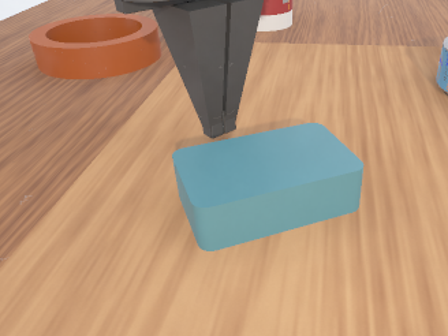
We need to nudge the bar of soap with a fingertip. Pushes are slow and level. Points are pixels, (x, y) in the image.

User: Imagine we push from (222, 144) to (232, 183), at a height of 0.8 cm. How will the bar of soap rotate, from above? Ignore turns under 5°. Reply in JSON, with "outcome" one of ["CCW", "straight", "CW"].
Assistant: {"outcome": "CCW"}

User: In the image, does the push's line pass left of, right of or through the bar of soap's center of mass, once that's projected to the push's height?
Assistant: Left of it

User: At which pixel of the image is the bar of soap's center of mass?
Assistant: (266, 179)

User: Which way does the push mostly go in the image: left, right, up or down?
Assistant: down
